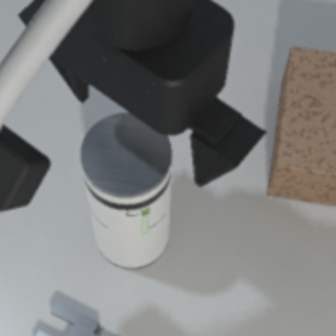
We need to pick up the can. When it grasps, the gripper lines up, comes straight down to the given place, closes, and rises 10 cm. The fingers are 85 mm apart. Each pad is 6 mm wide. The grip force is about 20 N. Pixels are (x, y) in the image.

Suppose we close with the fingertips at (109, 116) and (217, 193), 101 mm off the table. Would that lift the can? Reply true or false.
false
